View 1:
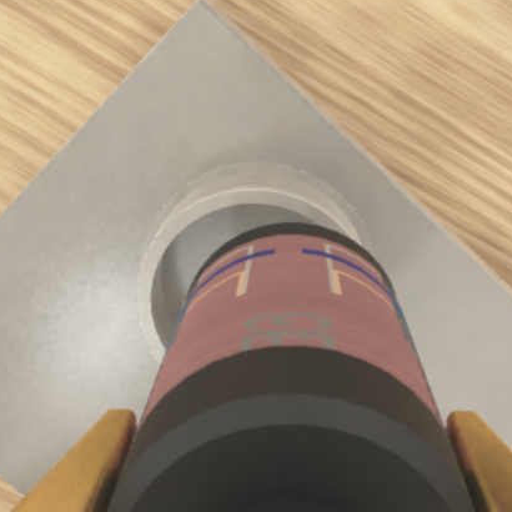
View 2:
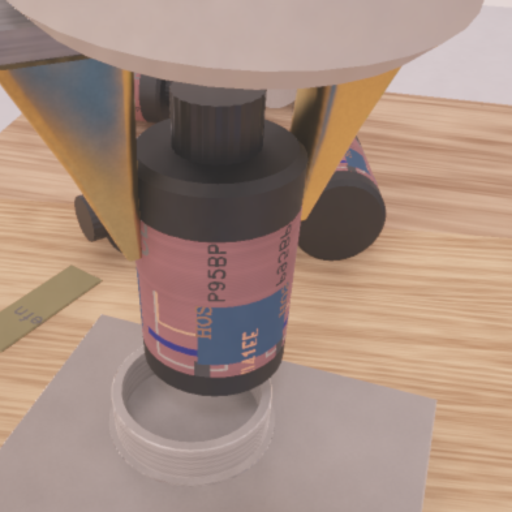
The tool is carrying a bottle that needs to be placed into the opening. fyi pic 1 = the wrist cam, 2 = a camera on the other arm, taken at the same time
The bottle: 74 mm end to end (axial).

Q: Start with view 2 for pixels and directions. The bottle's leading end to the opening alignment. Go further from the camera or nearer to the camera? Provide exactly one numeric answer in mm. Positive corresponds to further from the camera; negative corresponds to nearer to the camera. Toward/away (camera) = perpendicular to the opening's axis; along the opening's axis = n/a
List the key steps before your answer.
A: View 2: leading end at (213, 351), opening at (191, 386)
View 1: leading end at (291, 322), opening at (254, 303)
Let g be the gap along the axis, d the offset away from view 2's camera, and s the offset to the right in view 2
s ≈ 6.4 mm
In view 2 it looks 10.3 mm out along the axis: 0.68 g + 0.73 d - 0.02 s = 10.3
In view 1 it looks 2.7 mm out along the axis: 0.42 g - 0.87 d + 0.26 s = 2.7
Solving: g = 10.9 mm, d = 4.1 mm
Answer: -4.1
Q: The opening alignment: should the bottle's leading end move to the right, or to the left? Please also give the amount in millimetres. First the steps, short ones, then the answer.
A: Leading end at (213, 351), opening at (191, 386)
Gap along the axis ≈ 10.9 mm
Pushed straight in, it lands at (213, 376)
Its miss has a component of 21.2 px to the right
Scale that way ≈ 3.31 px/mm
Offset = 21.2 / 3.31 = 6.4 mm
Answer: 6.4 mm left
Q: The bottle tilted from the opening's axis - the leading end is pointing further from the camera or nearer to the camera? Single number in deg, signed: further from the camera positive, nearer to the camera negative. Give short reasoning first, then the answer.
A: Leading end at (213, 351)
50 mm back along its center line: (216, 192)
If it were straight, that would be at (218, 194)
The difference has a component of 2.0 px further from the camera
At about 2.17 px/mm, that's 2.0 / 2.17 = 0.9 mm
Its tail end leans asin(0.9 / 50) = 1° that way, so its leading end points nearer to the camera
Answer: -1
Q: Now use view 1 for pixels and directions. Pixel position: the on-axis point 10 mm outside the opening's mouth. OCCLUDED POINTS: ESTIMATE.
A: (251, 326)
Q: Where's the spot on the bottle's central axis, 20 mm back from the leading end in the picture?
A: (291, 377)
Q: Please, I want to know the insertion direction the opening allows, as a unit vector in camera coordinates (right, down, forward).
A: [0.01, -0.20, 0.98]
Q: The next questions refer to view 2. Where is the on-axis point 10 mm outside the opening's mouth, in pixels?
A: (191, 362)
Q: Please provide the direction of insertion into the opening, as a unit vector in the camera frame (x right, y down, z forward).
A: [-0.01, 0.70, 0.72]
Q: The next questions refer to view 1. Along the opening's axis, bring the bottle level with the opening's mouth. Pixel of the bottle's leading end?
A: (291, 298)
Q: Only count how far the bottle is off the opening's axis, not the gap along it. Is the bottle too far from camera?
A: No
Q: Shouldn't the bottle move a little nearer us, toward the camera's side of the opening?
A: No
